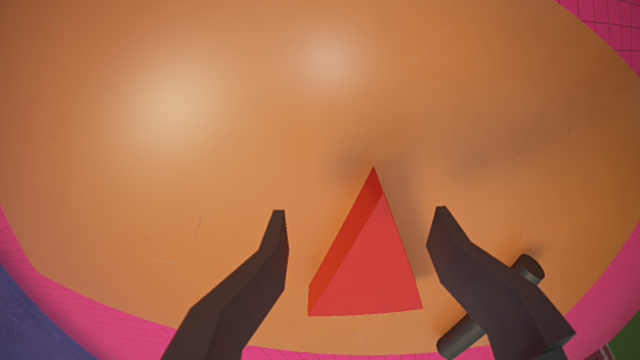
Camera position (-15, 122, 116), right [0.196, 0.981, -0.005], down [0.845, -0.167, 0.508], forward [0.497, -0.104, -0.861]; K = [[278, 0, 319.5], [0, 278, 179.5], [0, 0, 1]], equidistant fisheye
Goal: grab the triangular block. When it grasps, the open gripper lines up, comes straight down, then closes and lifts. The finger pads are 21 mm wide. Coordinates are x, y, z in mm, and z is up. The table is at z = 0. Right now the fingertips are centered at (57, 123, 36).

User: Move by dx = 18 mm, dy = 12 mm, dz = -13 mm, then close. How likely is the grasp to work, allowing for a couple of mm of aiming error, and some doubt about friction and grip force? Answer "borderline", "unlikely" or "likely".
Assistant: borderline

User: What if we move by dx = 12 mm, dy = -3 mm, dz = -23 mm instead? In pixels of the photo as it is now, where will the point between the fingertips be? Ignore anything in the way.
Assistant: (351, 219)

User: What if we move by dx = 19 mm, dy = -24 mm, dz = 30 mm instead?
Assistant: (309, 329)

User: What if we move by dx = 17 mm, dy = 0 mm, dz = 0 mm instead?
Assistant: (365, 259)

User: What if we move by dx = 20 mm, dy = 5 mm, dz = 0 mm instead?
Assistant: (376, 262)
